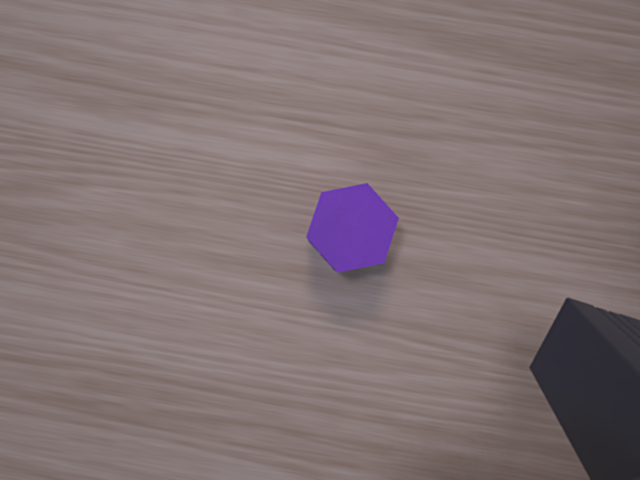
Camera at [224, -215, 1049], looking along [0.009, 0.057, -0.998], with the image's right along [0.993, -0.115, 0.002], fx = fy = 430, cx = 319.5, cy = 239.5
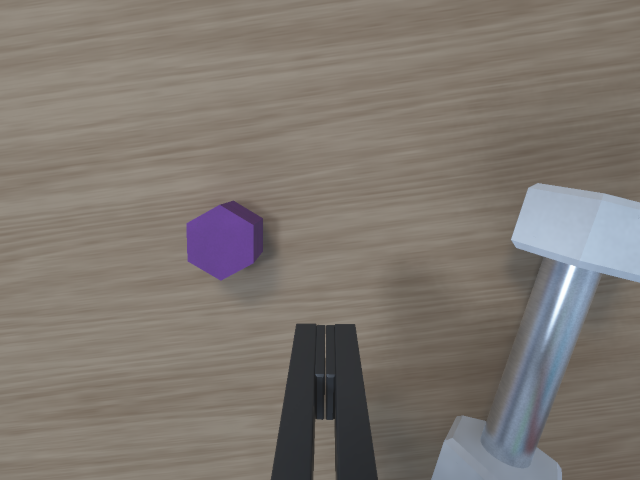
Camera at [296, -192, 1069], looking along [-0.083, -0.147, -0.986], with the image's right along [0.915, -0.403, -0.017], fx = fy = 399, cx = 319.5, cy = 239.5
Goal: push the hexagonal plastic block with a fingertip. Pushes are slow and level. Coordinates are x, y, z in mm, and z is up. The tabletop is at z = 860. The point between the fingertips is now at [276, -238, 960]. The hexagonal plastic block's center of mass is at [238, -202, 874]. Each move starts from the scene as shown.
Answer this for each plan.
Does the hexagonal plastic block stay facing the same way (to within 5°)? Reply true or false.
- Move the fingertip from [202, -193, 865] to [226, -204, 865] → false
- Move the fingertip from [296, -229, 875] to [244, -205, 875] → true
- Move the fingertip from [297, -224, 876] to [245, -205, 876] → true
